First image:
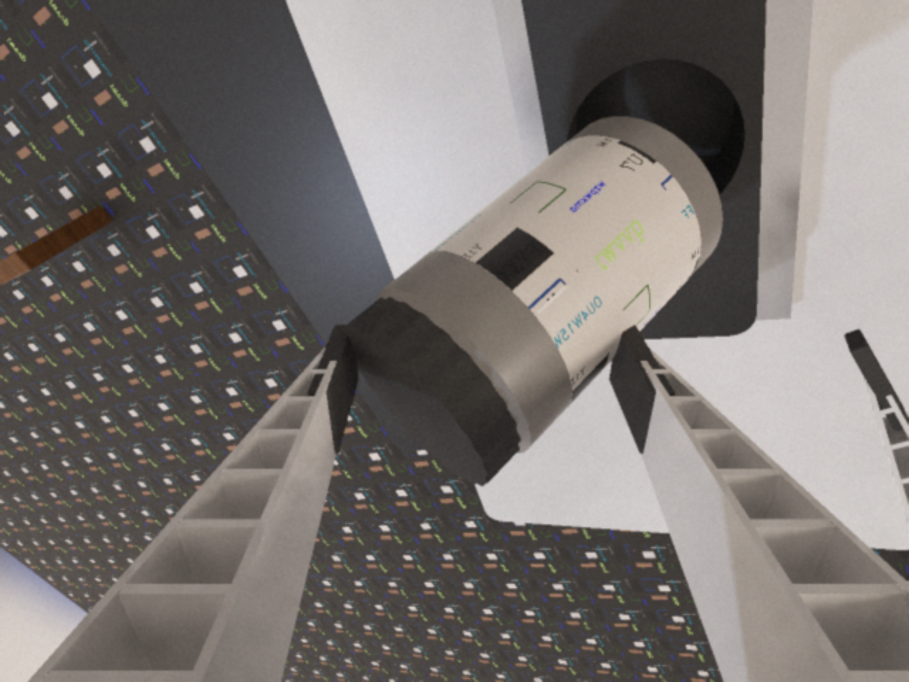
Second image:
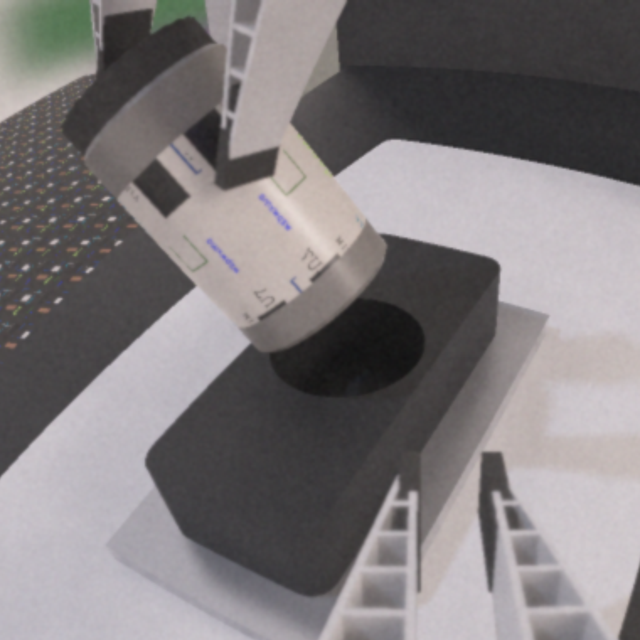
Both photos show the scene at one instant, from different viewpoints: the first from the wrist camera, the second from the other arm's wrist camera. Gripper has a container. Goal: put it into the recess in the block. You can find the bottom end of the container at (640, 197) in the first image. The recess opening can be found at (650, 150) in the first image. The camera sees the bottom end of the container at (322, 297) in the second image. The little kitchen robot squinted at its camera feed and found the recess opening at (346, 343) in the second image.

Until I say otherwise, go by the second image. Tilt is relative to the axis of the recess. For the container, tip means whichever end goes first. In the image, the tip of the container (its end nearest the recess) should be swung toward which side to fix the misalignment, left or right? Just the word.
left

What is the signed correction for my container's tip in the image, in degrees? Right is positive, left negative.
-31°

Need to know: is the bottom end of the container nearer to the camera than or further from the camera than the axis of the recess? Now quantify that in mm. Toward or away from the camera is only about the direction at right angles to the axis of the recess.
Nearer, 3 mm

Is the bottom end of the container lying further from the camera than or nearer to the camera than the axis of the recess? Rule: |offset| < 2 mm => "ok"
Nearer

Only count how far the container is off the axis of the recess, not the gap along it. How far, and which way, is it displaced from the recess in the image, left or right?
7 mm left

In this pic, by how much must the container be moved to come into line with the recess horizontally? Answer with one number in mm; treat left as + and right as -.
-7 mm

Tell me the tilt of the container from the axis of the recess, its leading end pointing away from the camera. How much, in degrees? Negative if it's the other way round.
-15
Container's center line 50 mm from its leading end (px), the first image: (542, 287)
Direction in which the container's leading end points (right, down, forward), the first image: [0.70, -0.62, 0.36]
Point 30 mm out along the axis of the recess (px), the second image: (338, 277)
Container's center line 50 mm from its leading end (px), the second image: (229, 189)
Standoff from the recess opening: 25 mm
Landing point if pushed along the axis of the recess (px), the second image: (330, 350)
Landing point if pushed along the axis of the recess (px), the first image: (642, 169)
